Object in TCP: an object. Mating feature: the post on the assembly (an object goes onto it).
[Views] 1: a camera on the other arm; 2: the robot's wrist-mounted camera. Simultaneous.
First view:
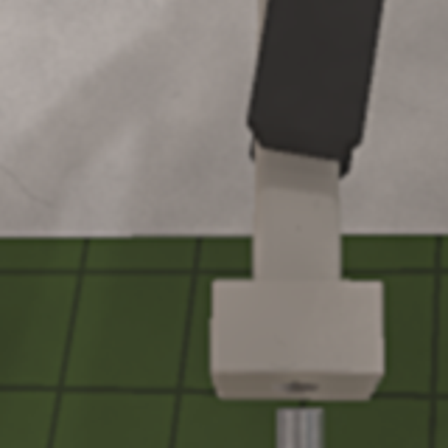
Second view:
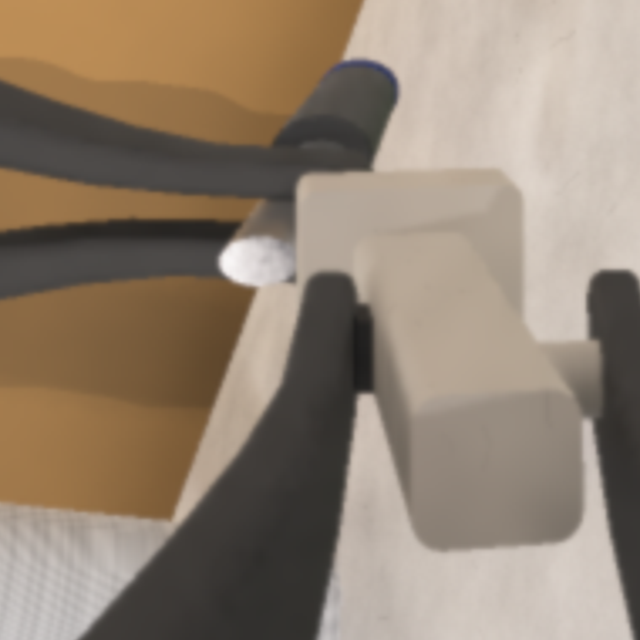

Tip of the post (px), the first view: (300, 410)
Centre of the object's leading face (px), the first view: (295, 387)
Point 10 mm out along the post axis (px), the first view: (299, 295)
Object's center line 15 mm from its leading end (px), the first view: (296, 237)
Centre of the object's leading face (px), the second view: (402, 262)
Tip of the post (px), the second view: (259, 261)
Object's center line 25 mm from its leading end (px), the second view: (438, 340)
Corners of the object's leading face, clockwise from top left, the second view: (297, 173), (505, 166), (507, 349), (295, 360)
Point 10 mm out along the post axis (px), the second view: (244, 287)
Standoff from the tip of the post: 1.6 mm
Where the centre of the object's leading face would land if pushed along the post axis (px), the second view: (403, 258)
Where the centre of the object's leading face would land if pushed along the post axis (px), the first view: (295, 404)
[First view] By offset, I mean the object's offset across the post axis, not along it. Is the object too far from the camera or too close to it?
Too far from the camera, by 13.0 mm.
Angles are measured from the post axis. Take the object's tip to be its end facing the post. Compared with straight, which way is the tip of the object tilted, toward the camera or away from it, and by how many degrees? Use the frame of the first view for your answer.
Toward the camera, 9°
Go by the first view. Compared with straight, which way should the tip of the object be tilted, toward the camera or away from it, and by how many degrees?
Away from the camera, 9°
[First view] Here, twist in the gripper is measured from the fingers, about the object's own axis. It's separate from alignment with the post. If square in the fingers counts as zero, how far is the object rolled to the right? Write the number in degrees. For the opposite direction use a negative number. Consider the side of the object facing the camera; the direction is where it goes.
0
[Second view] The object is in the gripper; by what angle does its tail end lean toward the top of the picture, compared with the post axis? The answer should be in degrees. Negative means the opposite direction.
-1
